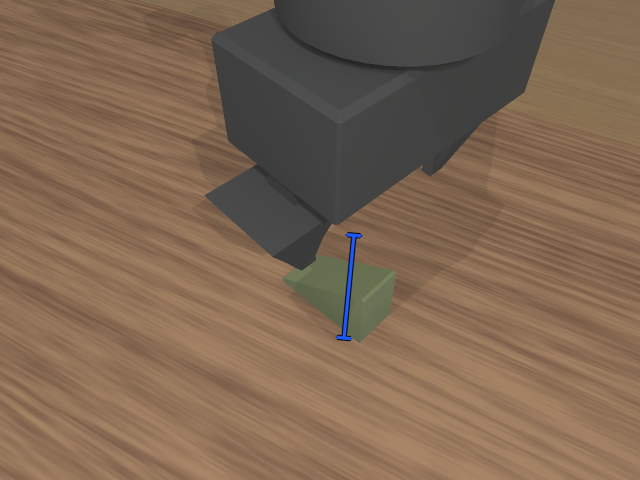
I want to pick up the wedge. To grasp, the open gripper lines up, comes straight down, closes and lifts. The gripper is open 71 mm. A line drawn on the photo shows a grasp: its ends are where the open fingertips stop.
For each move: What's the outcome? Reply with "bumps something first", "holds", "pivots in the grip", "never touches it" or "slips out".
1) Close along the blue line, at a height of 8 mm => holds
